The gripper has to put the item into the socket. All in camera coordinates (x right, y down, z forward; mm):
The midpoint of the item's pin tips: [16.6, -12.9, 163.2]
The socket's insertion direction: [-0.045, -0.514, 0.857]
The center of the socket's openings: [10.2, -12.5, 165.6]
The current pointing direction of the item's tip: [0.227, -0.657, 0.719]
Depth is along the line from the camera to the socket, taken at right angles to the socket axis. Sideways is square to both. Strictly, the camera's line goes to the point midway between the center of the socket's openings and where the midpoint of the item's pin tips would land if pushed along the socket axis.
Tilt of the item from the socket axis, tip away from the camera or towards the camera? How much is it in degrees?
towards, 7°

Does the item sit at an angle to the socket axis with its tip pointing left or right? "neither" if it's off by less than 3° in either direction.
right

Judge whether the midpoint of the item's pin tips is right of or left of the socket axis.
right
